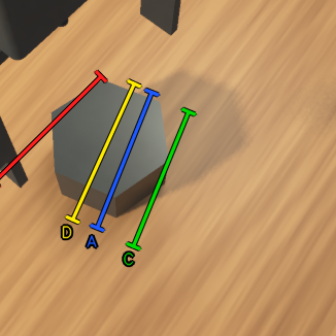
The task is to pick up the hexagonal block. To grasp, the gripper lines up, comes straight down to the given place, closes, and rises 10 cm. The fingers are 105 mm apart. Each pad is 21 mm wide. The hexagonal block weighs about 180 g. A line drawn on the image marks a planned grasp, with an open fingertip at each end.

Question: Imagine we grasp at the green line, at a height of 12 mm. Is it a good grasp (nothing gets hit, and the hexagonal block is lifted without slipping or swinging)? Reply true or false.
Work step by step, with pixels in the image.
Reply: Open fingertips: (133, 246) and (188, 111)
Way in: clear.
The fingers overlap it by 33 mm from their tips.
They only catch its edge, so the first finger pushes it aside.
Answer: false
